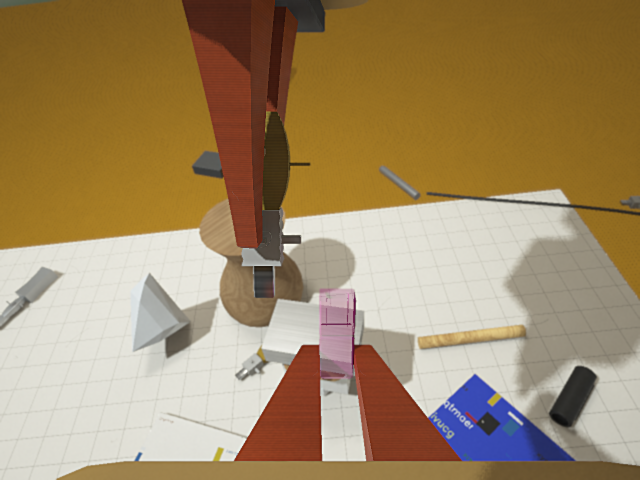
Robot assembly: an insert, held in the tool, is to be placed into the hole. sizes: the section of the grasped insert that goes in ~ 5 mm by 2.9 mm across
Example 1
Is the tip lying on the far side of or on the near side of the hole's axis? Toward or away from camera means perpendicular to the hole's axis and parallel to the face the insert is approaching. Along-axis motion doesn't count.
near side
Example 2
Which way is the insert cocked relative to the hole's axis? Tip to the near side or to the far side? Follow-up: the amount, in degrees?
11.1° to the near side
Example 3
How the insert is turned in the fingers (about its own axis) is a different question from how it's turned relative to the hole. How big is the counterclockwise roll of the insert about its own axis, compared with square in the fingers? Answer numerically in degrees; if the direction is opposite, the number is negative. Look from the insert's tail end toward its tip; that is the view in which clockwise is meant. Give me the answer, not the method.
4.8
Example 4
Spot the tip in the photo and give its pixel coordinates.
(264, 296)
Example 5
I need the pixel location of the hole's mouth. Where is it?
(337, 294)
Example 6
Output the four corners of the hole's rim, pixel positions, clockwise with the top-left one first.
(326, 291), (347, 291), (349, 297), (326, 297)
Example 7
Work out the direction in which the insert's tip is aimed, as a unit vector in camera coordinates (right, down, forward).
[0.00, 0.99, 0.17]
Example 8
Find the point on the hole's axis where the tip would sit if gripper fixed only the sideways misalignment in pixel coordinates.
(337, 293)
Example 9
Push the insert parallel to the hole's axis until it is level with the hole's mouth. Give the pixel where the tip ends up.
(264, 297)
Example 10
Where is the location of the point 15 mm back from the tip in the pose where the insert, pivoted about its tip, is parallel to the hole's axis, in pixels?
(262, 239)
